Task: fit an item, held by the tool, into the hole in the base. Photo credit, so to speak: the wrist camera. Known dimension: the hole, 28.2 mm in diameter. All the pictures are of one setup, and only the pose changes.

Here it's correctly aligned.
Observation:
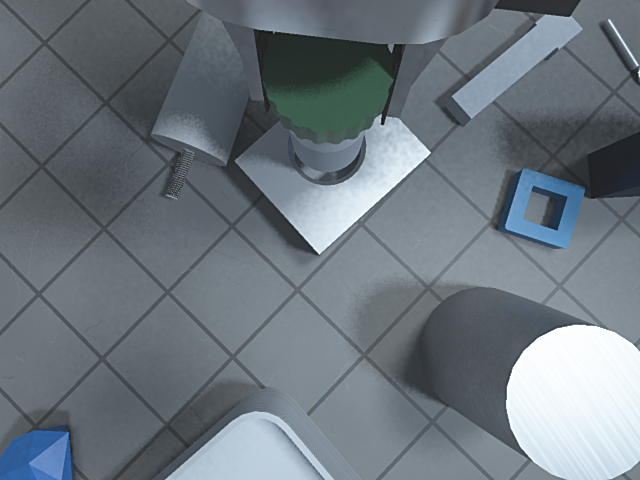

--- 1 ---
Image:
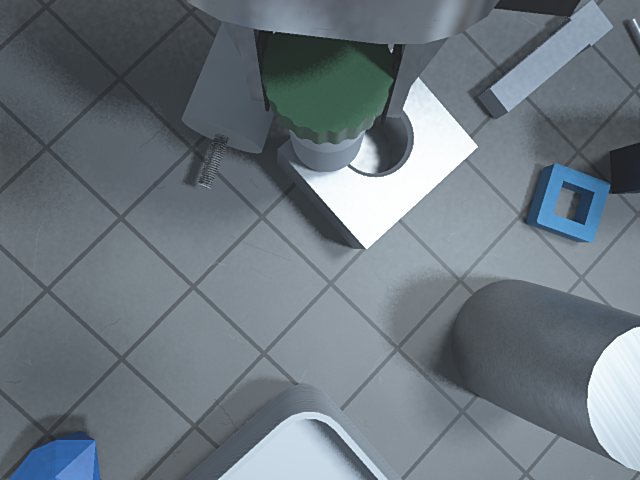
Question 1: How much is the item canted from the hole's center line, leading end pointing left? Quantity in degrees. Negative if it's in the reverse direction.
-7
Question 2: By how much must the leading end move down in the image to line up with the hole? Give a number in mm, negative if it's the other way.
-2
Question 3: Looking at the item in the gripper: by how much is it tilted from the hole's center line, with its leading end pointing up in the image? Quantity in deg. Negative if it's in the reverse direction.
-3
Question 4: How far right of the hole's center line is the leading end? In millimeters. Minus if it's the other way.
-19
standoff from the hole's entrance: 3 mm

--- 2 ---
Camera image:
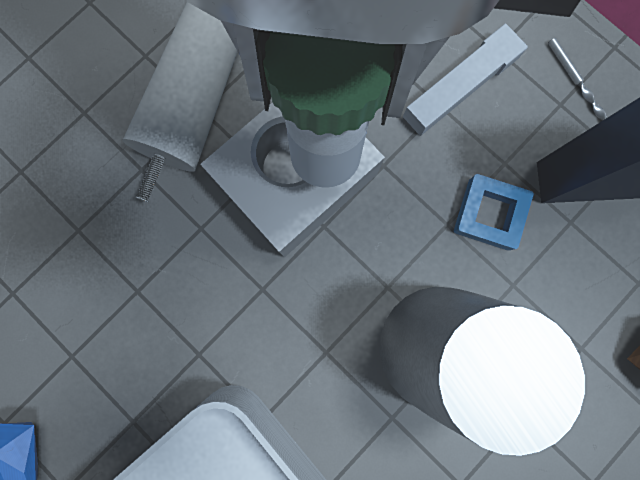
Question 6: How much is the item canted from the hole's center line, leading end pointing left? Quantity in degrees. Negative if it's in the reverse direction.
1
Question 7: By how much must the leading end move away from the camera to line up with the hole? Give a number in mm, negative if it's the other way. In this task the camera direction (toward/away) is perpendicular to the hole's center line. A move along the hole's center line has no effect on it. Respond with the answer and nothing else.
11
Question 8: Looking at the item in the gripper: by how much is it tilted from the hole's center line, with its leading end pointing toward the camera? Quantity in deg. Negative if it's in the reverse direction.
6
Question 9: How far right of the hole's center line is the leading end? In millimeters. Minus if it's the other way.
15
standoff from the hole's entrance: 24 mm

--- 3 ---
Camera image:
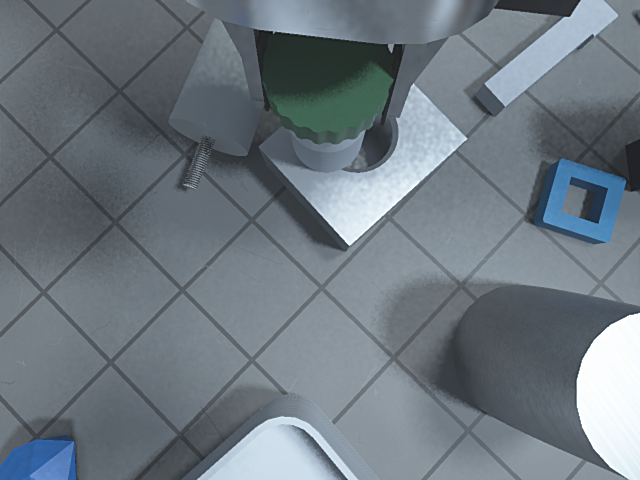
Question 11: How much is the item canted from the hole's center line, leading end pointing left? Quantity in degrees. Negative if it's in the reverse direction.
0
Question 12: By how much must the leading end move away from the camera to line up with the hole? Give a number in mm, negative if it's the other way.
4
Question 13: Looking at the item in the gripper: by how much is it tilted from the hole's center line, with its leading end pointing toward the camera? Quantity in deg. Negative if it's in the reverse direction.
-3
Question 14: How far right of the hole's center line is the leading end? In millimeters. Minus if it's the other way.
-11
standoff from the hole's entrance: 1 mm

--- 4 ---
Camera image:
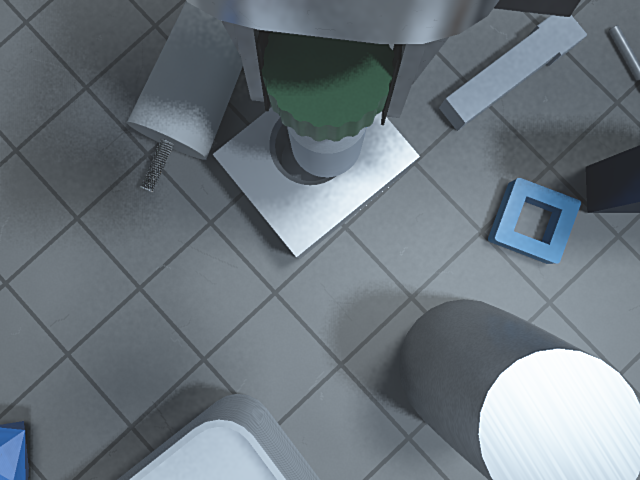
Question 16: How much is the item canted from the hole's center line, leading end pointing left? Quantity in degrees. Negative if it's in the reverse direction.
0
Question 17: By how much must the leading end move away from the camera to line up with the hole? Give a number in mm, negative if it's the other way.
1
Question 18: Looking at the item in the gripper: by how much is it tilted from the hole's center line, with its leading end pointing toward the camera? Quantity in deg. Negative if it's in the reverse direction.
3
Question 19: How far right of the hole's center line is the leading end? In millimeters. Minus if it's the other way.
6
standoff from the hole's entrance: 2 mm

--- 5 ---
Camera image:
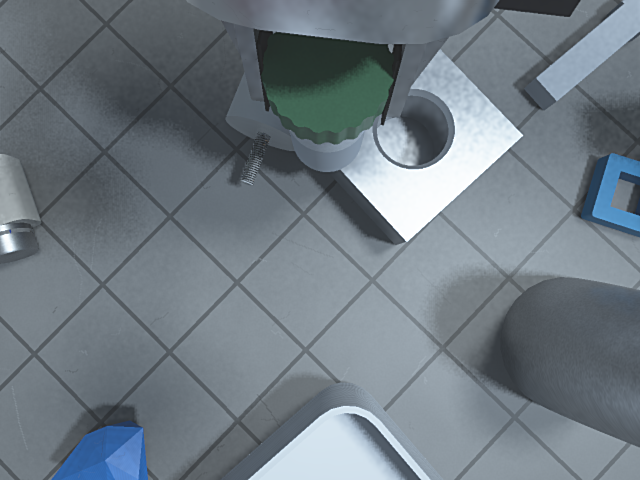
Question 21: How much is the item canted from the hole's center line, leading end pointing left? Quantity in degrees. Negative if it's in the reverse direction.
0
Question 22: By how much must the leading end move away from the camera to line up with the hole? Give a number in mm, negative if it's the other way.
15
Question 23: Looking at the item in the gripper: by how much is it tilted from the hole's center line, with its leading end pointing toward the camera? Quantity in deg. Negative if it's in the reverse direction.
0
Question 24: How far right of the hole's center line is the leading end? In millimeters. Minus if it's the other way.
-31
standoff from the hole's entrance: 3 mm

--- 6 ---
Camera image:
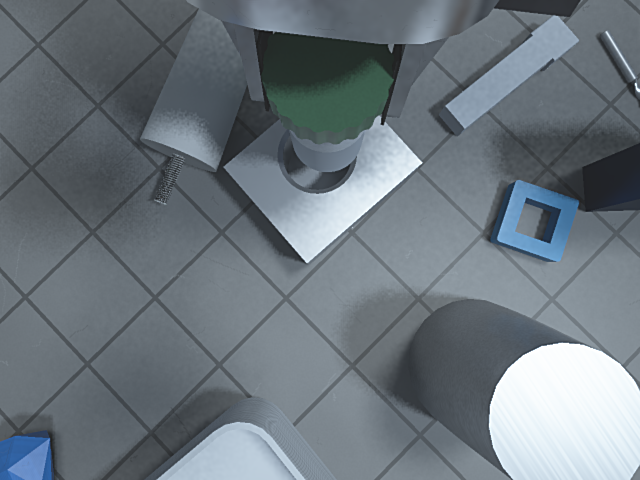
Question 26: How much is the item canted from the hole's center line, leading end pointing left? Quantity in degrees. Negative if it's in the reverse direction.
0
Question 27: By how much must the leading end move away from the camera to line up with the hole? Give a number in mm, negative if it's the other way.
-3
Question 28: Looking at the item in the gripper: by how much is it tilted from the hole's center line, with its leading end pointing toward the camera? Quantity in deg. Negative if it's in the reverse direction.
-1
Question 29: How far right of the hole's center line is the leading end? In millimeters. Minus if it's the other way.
4
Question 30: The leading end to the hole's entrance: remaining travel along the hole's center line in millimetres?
Can't tell exactly from nearly end-on: roughly 1 to 21 mm. A side view would help.
